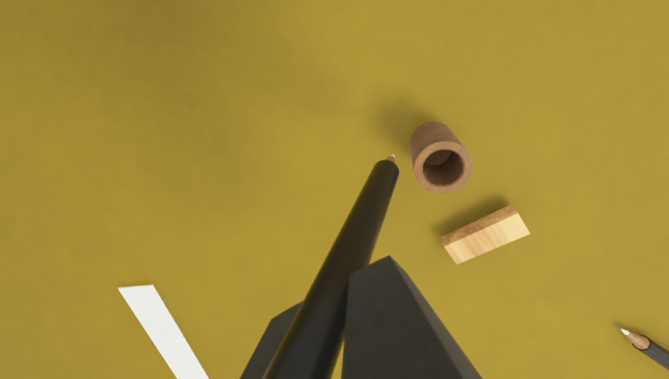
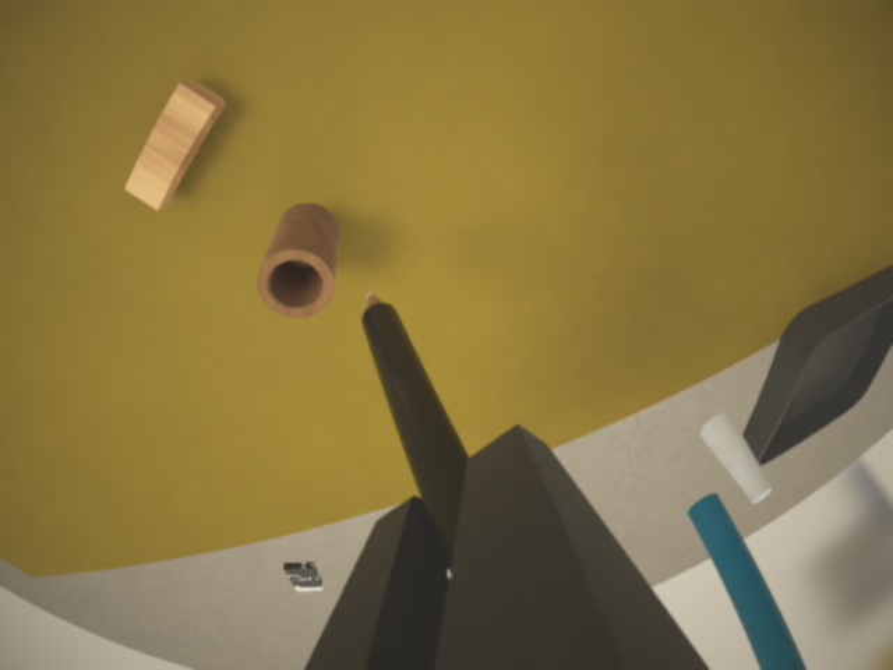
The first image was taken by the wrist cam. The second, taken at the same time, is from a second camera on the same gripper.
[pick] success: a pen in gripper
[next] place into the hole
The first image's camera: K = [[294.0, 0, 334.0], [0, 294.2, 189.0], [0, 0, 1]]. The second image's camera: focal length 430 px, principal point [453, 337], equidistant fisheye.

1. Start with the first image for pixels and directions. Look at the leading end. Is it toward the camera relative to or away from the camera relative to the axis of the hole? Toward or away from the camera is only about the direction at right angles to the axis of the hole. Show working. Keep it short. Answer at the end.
The first image: leading end at [392, 155], hole at [442, 168]
The second image: leading end at [369, 293], hole at [295, 285]
Let g be the gap along the axis, d the offset away from the first image's camera, and s the offset to the right in the first image
s ≈ -15.5 mm
In the first image it looks -11.1 mm out along the axis: 0.38 g + 0.91 d + 0.16 s = -11.1
In the second image it looks -2.0 mm out along the axis: 0.52 g - 0.54 d + 0.66 s = -2.0
Solving: g = 4.2 mm, d = -11.2 mm
Answer: Toward
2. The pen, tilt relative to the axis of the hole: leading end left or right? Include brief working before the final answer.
Leading end at [392, 155]
50 mm back along its center line: [355, 243]
If it were straight, that would be at [394, 232]
The difference has a component of 42.2 px left
At about 4.76 px/mm, that's 42.2 / 4.76 = 8.9 mm
Its rear end leans asin(8.9 / 50) = 10° that way, so its leading end points right
Answer: Right
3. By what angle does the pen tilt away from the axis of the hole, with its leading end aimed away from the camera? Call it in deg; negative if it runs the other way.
-2
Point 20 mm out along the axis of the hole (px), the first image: [453, 191]
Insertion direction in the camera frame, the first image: [0.17, -0.41, 0.89]
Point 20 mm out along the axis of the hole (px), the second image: [285, 333]
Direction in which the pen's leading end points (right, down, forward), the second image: [-0.33, -0.50, 0.80]
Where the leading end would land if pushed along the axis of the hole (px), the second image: [369, 285]
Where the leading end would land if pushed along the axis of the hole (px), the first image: [392, 151]
